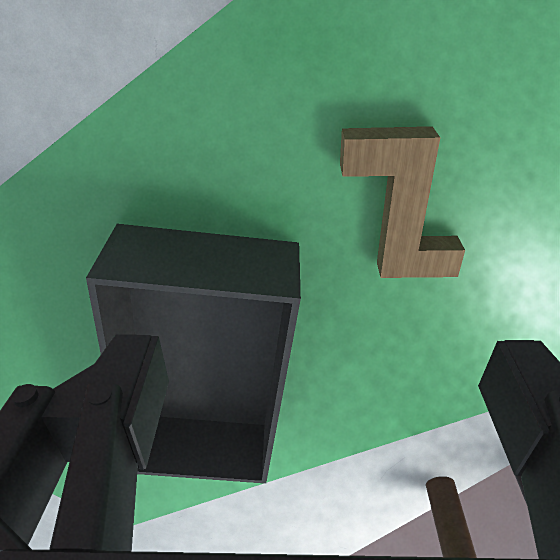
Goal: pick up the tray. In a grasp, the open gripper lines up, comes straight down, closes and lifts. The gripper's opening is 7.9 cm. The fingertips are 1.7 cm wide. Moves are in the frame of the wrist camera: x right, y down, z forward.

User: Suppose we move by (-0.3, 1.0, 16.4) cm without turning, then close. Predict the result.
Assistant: It's held firmly, and lifts cleanly.

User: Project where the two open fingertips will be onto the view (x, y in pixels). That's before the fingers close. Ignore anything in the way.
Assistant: (227, 328) and (357, 330)

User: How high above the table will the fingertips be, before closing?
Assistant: 3.9 cm

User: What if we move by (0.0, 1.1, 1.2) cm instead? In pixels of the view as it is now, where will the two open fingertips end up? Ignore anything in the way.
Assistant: (175, 389) and (465, 394)

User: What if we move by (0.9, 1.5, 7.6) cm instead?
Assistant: (232, 363) and (423, 366)
